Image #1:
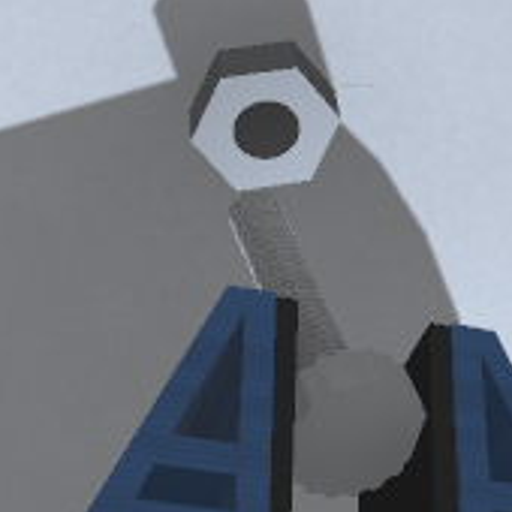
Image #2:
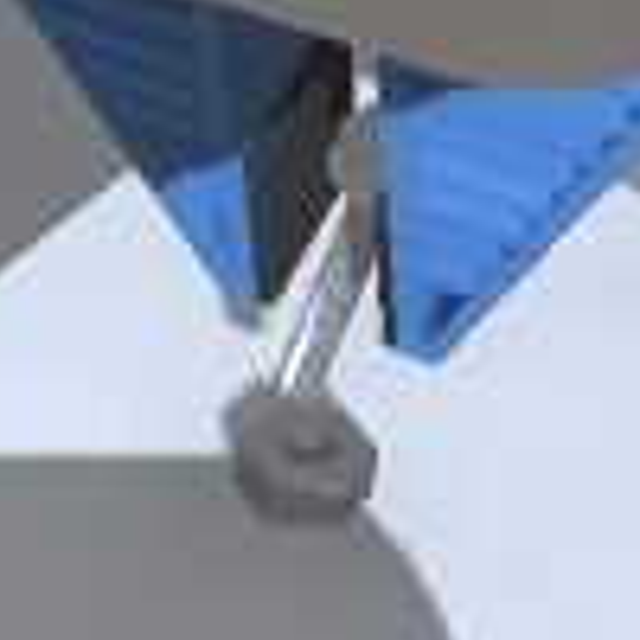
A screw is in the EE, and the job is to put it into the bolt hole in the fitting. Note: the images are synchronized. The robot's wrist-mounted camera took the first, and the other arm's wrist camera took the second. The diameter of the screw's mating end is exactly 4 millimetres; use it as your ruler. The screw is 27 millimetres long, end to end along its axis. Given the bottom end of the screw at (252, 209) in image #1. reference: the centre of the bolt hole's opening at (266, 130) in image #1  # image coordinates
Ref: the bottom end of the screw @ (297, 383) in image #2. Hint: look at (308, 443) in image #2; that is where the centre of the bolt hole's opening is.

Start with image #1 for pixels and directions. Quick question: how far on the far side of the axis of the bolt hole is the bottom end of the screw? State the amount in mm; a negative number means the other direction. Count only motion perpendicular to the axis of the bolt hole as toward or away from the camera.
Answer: 2.3
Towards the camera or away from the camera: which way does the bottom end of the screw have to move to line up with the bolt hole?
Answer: towards
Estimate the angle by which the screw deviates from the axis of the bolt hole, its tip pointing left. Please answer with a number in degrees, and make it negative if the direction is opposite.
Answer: 11
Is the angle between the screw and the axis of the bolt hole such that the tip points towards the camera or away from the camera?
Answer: towards
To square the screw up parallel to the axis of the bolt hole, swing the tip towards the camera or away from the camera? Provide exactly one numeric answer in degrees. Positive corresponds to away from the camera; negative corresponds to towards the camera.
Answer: 5
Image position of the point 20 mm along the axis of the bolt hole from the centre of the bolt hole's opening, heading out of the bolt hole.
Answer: (285, 268)
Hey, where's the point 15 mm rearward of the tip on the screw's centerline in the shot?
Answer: (306, 329)
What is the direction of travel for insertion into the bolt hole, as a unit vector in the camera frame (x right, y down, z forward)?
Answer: [-0.20, -0.41, 0.89]
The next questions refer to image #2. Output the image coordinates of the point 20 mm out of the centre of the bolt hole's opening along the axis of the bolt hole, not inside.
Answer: (338, 252)
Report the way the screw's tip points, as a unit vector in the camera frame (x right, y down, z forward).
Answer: [-0.17, 0.63, 0.76]
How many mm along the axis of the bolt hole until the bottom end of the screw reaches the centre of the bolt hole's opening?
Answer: 8.0 mm
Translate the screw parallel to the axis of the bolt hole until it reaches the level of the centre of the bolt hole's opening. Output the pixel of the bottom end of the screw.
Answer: (286, 457)
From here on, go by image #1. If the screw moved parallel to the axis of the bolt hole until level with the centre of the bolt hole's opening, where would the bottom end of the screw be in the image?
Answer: (247, 157)
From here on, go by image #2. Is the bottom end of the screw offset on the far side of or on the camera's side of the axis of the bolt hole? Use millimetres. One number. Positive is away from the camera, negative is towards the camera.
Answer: -2.3
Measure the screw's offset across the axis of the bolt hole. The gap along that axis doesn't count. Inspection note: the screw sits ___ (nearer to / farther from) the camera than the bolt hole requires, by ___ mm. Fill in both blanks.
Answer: Nearer to, 2.3 mm
